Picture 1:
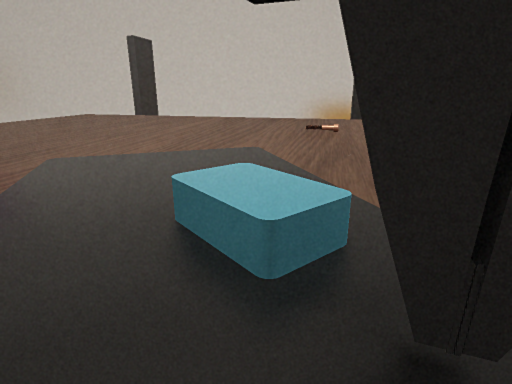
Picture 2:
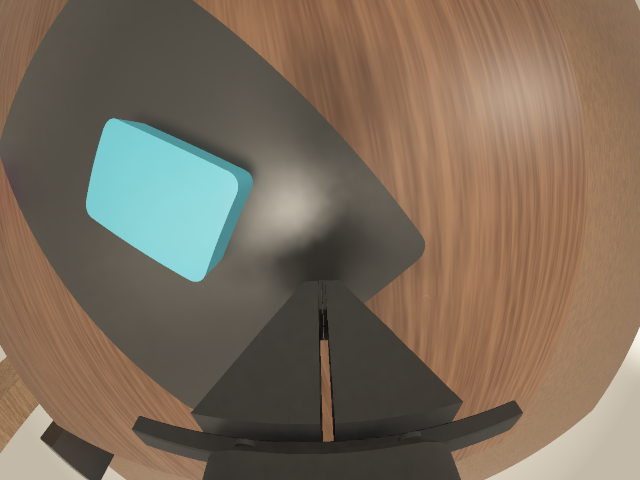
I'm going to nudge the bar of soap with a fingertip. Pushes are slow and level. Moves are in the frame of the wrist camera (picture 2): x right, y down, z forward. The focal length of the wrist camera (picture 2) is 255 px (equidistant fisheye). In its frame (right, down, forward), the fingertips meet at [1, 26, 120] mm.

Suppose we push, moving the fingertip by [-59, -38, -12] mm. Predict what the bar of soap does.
It slides along with almost no turn.
